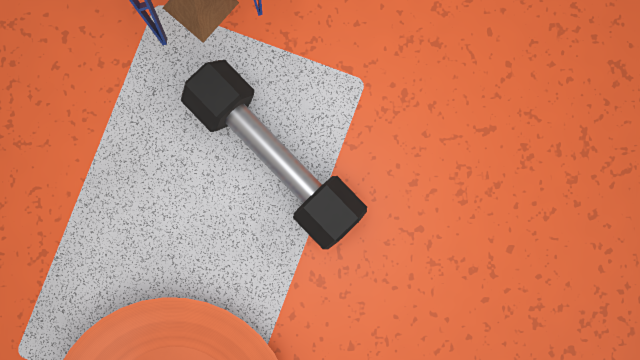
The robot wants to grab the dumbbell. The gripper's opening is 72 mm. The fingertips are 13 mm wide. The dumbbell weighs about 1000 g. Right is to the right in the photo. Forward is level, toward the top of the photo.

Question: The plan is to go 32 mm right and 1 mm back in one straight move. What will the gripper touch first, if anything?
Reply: Nothing
